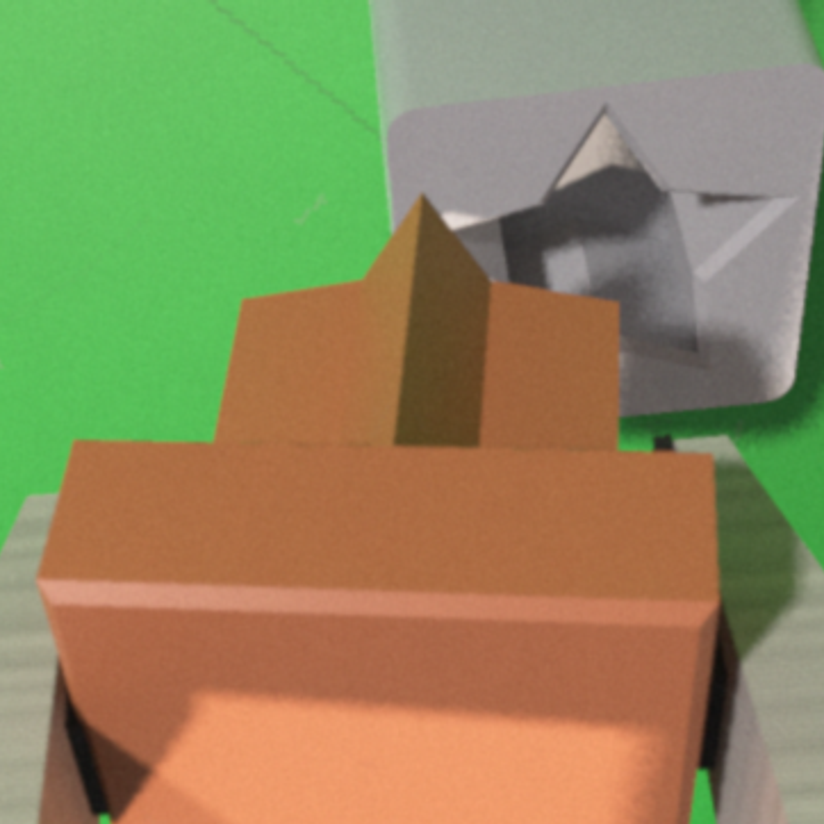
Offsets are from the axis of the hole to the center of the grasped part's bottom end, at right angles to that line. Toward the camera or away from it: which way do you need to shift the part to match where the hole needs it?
Away

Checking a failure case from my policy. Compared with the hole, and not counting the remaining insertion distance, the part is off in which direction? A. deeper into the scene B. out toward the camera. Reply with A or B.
B

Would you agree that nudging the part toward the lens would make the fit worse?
Yes

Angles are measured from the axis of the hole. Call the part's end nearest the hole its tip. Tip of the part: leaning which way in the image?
Right

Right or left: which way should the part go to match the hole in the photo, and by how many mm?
Right, 16 mm

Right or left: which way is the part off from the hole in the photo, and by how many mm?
Left, 16 mm
